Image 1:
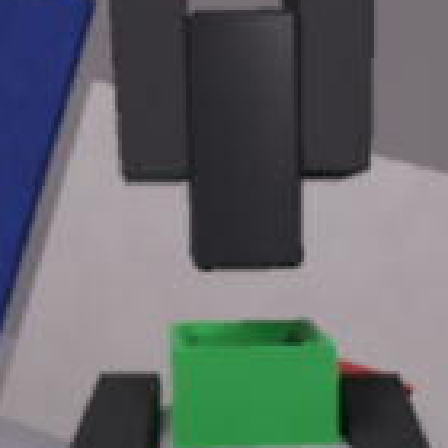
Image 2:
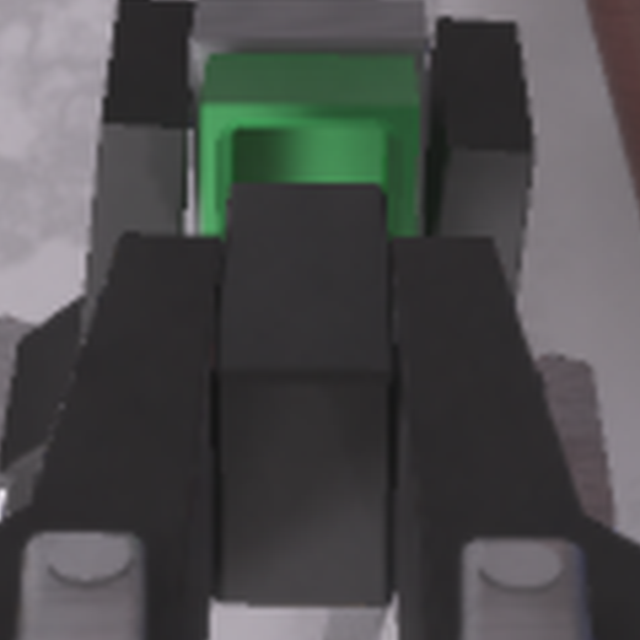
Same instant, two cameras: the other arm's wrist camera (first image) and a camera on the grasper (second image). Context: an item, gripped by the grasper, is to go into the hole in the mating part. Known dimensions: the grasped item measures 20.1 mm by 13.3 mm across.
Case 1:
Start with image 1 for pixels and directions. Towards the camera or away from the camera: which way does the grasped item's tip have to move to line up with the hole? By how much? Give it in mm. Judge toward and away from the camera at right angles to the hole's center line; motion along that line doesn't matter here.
0 mm

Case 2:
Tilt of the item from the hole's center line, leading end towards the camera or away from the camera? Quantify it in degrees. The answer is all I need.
0 deg

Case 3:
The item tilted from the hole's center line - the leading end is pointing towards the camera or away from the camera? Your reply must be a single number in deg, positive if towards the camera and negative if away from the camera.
0
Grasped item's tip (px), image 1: (243, 264)
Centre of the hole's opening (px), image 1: (246, 333)
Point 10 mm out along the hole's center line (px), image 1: (244, 254)
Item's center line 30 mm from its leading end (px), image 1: (238, 28)
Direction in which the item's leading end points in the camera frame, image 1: [0.02, 1.00, 0.02]
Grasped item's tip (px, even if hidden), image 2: (306, 283)
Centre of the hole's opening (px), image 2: (308, 237)
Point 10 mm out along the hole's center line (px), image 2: (308, 292)
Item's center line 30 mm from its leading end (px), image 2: (303, 487)
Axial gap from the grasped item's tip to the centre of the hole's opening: 9 mm
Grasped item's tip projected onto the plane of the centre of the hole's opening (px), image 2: (306, 236)
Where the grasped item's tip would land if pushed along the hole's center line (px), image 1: (244, 333)

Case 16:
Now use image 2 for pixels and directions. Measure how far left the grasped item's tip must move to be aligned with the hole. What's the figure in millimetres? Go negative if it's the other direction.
0
